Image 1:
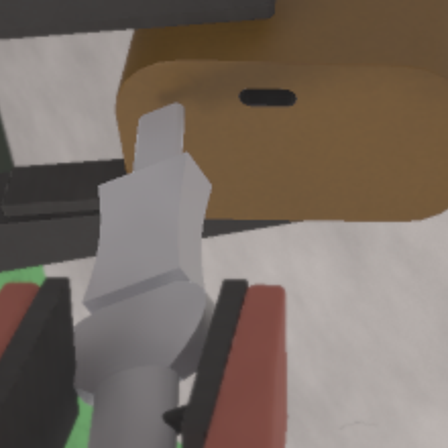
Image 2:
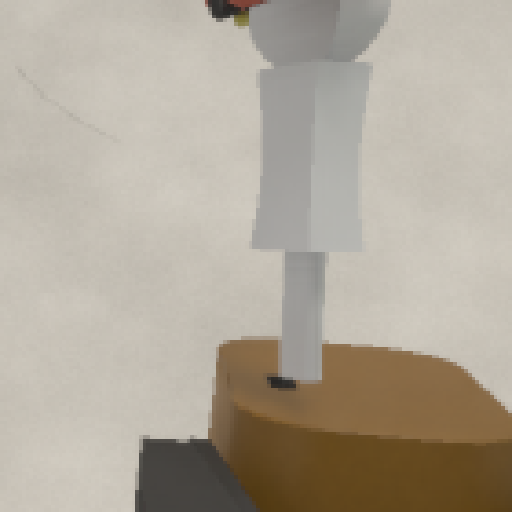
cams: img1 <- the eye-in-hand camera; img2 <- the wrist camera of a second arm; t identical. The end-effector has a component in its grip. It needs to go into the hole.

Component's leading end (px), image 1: (162, 114)
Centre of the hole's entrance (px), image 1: (267, 97)
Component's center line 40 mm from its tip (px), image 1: (133, 423)
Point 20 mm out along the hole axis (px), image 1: (247, 237)
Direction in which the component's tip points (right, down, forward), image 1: [-0.10, -0.61, 0.79]
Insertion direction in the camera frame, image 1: [0.01, -0.66, 0.75]
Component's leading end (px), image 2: (299, 379)
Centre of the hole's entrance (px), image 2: (281, 382)
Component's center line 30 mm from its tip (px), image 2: (315, 26)
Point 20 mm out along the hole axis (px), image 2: (306, 170)
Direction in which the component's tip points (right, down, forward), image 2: [-0.02, 0.99, 0.13]
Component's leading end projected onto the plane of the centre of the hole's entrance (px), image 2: (295, 410)
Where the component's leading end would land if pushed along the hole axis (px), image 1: (166, 96)
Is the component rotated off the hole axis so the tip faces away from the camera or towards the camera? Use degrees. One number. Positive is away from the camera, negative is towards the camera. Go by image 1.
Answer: 5
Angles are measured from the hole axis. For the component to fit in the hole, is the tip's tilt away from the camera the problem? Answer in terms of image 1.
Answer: Yes
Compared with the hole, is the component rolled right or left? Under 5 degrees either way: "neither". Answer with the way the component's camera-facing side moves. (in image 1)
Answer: Left
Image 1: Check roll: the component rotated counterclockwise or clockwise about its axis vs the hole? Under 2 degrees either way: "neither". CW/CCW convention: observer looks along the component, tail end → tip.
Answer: Counterclockwise
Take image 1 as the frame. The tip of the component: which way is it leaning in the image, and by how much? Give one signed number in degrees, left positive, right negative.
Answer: 5°
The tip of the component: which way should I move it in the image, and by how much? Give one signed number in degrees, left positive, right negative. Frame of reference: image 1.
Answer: -5°
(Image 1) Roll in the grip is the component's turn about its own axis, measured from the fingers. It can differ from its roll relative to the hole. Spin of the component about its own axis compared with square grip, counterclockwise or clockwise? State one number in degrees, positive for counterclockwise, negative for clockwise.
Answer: 23
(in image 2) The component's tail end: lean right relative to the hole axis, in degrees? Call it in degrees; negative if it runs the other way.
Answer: -4
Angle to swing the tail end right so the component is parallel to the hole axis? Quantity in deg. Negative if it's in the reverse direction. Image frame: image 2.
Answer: 4
